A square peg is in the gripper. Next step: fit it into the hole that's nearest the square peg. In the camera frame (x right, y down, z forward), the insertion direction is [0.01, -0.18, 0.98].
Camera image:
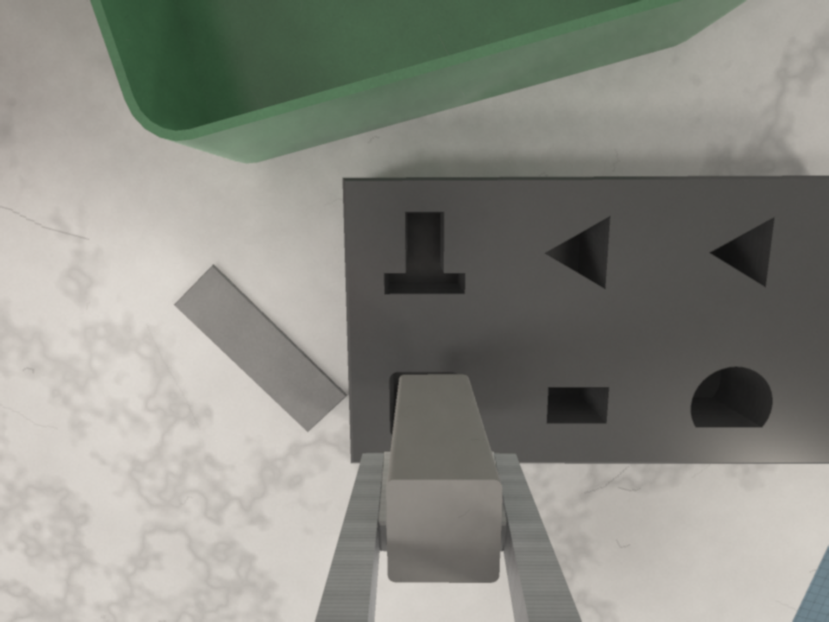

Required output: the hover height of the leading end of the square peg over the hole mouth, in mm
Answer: 16.0 mm
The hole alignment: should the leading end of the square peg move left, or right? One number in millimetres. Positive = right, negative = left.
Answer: -2.9
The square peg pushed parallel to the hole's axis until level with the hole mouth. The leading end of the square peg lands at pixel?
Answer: [432, 389]
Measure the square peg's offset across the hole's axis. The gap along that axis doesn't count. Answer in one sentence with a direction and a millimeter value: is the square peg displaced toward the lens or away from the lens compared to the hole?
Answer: It is displaced 5.5 mm toward the lens.
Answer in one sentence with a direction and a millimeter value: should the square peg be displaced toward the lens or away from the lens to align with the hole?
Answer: It should be displaced 5.5 mm away from the lens.
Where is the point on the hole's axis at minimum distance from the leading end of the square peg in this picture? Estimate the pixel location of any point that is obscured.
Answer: [425, 425]
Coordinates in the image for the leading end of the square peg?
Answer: [434, 407]
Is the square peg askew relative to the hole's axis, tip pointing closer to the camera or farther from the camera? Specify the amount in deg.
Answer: 0°
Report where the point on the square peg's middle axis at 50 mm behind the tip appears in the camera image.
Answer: [441, 502]
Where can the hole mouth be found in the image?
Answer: [424, 405]
